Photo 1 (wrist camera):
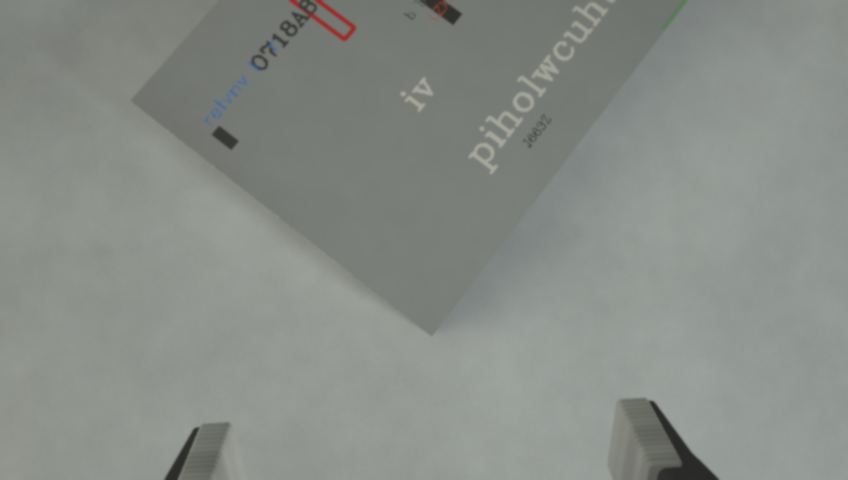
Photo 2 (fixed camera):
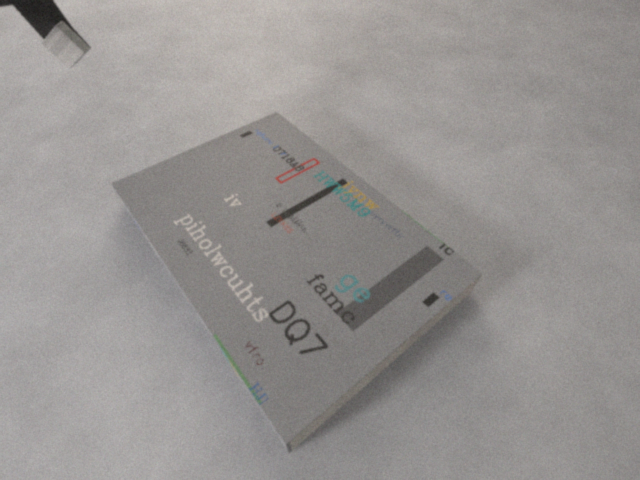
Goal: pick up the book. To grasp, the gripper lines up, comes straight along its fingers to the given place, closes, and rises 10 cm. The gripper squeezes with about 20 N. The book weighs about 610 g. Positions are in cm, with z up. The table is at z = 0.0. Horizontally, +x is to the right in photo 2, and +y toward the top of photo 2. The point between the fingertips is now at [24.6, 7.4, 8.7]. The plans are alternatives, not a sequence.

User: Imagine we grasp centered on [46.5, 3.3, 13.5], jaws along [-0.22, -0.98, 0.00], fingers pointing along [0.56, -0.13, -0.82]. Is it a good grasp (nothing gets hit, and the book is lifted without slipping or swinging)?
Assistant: No

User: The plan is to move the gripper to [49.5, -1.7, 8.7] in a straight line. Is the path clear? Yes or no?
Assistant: Yes

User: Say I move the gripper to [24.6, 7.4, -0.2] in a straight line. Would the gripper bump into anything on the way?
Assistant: Yes

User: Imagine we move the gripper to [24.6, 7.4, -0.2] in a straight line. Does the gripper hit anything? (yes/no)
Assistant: yes

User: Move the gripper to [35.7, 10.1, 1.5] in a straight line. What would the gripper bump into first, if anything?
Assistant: The book
